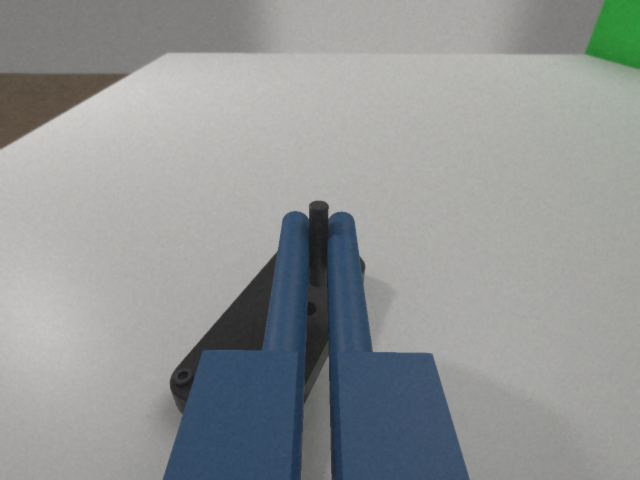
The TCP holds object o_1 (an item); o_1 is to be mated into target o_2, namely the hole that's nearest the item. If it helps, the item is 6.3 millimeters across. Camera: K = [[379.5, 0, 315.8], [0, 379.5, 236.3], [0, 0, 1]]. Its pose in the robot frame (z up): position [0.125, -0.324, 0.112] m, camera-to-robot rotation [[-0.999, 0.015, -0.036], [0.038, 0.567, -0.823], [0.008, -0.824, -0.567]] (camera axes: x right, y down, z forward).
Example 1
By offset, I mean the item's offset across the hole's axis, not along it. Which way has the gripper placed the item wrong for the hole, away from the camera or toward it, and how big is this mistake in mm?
Away from the camera, 1.5 mm.

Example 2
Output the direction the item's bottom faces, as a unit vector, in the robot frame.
[0.00, 0.00, -1.00]

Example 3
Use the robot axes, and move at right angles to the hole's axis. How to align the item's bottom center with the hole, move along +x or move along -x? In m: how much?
+x, 0.0041 m

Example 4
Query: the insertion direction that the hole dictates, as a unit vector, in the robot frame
[0.00, 0.00, -1.00]

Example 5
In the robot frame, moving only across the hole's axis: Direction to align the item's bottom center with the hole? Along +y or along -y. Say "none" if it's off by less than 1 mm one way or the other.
+y

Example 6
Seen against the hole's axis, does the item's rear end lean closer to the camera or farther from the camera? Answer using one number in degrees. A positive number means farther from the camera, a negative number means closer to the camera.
0

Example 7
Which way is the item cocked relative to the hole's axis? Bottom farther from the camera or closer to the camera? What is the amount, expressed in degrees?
0°

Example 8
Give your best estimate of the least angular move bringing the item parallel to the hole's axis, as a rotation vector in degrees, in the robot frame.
[0, 0, 0]

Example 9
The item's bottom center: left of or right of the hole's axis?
right
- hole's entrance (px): [306, 308]
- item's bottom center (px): [317, 281]
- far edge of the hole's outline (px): [306, 301]
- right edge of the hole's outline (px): [316, 308]
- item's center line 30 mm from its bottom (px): [318, 209]
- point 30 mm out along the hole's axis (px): [306, 242]
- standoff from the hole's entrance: 0.0117 m
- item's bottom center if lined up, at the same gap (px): [306, 284]
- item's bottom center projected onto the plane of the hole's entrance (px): [317, 305]
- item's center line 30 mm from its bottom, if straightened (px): [318, 209]
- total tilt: 0°
